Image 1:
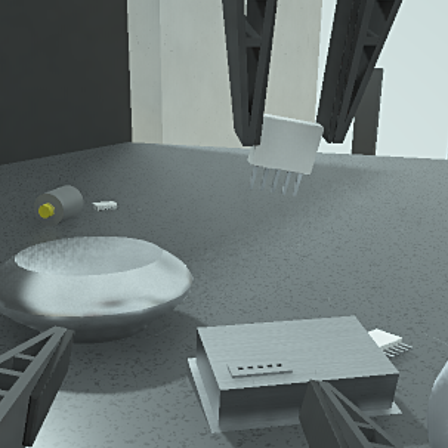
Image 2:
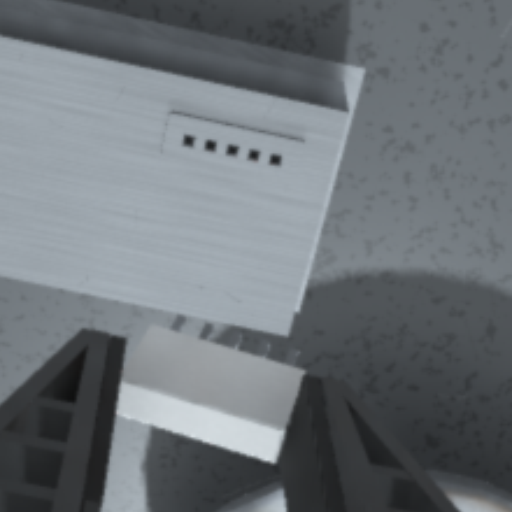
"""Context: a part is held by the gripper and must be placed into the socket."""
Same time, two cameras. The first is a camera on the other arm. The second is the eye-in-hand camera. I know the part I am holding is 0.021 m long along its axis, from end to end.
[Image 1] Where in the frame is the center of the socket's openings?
[259, 366]
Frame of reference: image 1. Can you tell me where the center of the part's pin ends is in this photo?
[272, 191]
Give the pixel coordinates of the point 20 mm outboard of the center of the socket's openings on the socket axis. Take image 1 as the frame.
[264, 317]
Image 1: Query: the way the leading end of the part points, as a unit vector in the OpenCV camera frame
[-0.21, 0.86, 0.47]
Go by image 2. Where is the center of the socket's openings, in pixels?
[232, 150]
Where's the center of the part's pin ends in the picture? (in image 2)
[237, 336]
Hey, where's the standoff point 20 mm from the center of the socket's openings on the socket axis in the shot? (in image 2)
[230, 198]
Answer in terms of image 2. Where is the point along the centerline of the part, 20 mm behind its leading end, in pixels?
[199, 415]
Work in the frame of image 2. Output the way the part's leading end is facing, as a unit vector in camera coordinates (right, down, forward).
[0.22, -0.41, 0.88]
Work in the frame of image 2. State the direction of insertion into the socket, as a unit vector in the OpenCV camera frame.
[0.03, -0.44, 0.90]
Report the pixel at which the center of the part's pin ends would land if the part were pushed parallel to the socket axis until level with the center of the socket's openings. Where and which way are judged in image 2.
[243, 150]
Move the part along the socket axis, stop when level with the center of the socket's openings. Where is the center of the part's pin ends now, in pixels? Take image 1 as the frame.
[255, 367]
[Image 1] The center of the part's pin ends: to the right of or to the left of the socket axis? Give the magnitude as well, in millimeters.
left, 1.4 mm
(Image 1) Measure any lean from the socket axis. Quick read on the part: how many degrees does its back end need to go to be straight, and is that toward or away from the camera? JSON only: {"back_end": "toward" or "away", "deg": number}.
{"back_end": "toward", "deg": 5}
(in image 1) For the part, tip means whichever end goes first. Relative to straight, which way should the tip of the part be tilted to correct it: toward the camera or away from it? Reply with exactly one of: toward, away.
away
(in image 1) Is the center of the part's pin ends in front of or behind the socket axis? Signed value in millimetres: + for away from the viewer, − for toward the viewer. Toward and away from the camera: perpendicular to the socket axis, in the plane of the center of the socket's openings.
-1.0
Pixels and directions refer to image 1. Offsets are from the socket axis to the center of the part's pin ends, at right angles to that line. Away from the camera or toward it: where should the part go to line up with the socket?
Away from it
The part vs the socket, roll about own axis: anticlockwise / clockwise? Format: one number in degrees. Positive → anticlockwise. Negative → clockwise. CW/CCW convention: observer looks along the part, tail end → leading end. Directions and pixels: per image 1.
0
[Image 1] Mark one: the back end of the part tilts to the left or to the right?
right
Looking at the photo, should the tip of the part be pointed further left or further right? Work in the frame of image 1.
It should be pointed further right.
